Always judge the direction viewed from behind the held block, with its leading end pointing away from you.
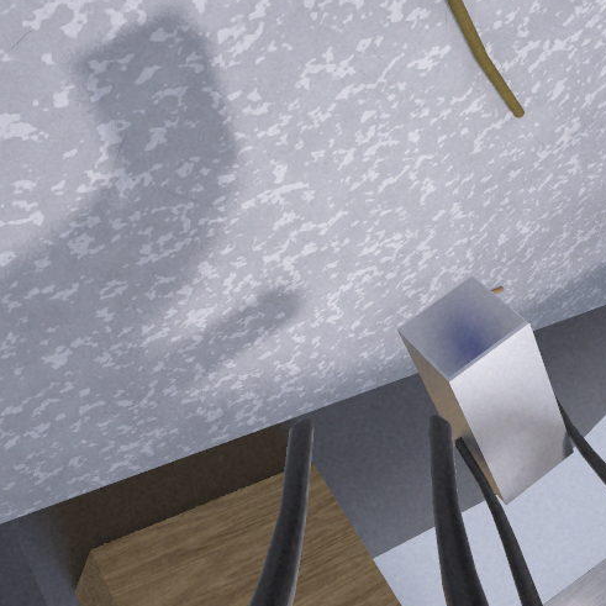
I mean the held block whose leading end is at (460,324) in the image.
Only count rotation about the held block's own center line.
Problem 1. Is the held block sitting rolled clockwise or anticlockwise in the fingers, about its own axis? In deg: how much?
Clockwise, 5.4 deg
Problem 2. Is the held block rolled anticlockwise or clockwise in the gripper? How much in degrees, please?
Clockwise, 5.4 deg
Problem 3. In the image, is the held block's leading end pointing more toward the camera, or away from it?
Toward
